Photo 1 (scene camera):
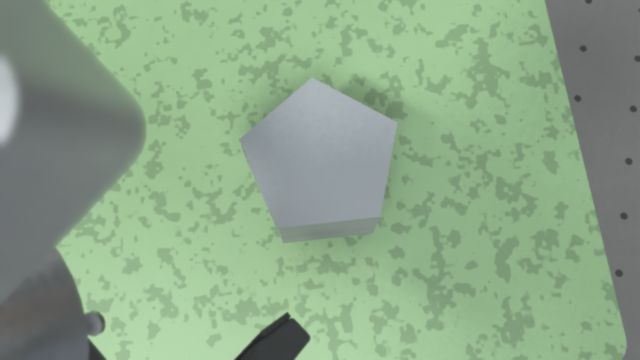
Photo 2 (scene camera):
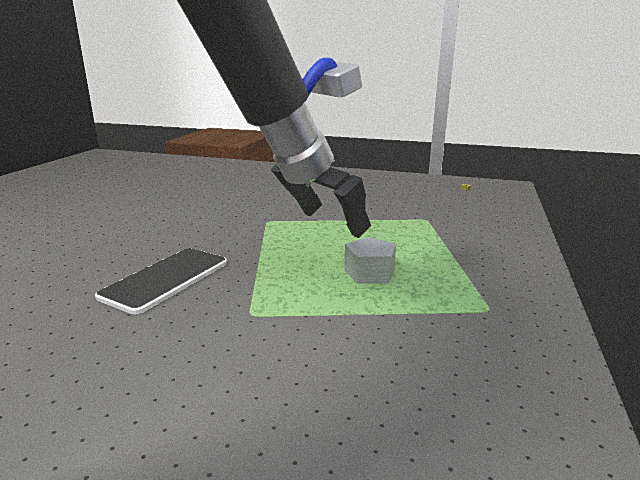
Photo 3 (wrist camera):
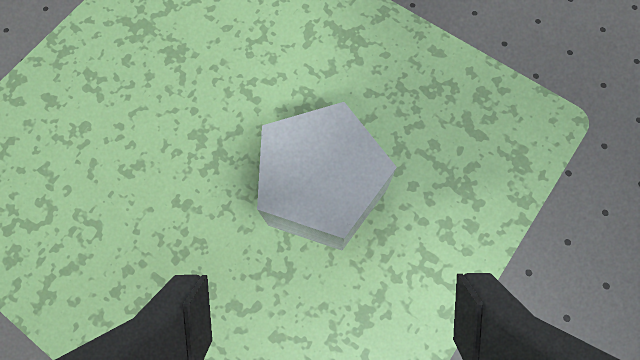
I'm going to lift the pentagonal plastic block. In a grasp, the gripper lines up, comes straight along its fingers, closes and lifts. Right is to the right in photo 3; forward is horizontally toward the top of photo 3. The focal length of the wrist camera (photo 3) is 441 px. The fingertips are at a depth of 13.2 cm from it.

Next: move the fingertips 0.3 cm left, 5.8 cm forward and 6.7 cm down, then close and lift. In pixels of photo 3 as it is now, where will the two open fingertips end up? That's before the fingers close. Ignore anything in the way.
[249, 185] and [400, 184]

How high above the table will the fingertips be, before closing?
2.2 cm

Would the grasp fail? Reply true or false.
false
